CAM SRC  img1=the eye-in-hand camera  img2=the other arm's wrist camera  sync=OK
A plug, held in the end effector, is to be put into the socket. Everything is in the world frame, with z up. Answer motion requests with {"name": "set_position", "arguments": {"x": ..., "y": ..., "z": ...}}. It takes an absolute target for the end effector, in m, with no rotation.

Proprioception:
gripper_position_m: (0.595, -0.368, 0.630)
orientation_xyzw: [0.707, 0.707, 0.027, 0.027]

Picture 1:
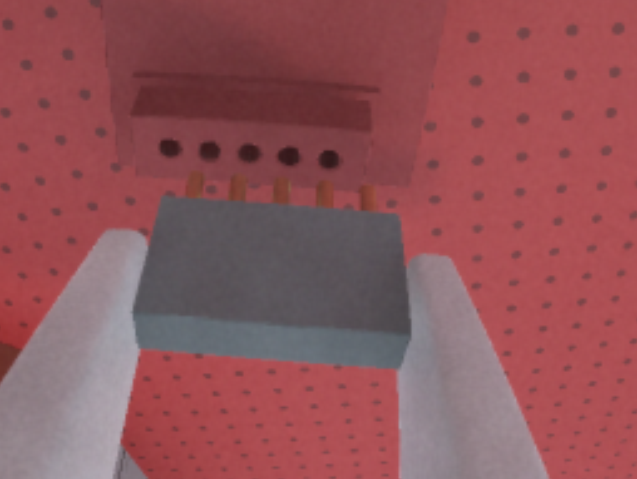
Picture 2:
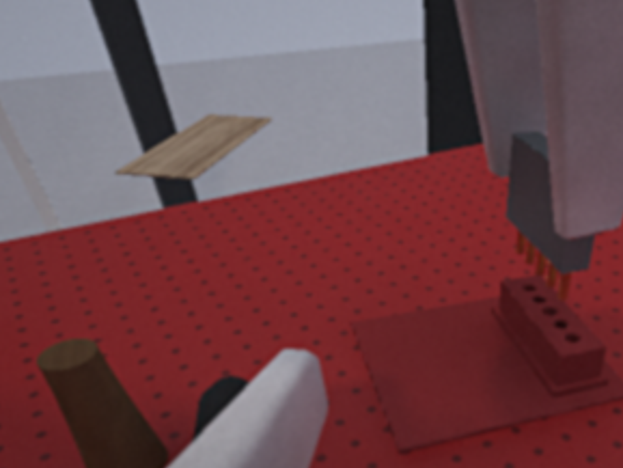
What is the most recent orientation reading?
[0.707, 0.707, 0.027, 0.027]

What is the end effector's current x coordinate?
0.595

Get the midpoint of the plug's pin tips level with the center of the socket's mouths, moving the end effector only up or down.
{"name": "set_position", "arguments": {"x": 0.595, "y": -0.368, "z": 0.620}}
